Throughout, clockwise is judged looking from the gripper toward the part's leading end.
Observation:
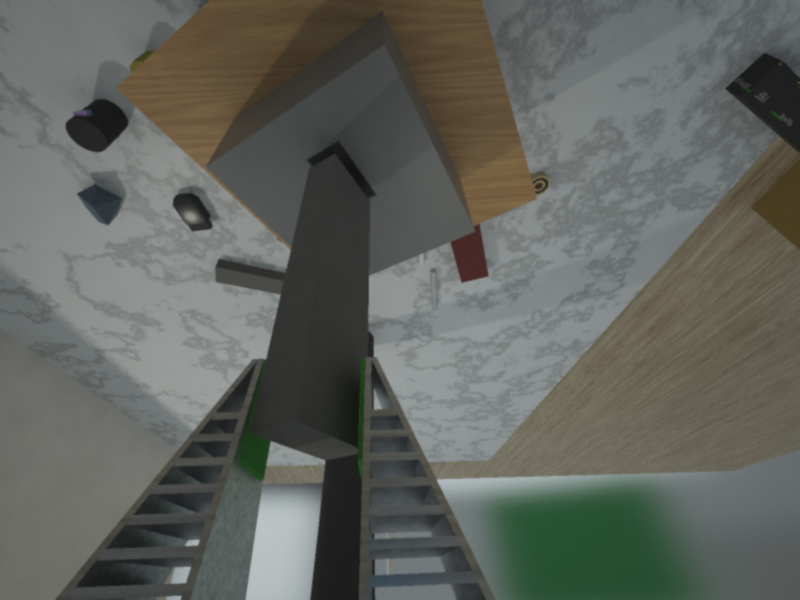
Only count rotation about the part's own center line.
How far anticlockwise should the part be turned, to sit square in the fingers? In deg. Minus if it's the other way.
-30.8
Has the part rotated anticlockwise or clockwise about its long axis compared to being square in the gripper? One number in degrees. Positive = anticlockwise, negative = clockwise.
30.8
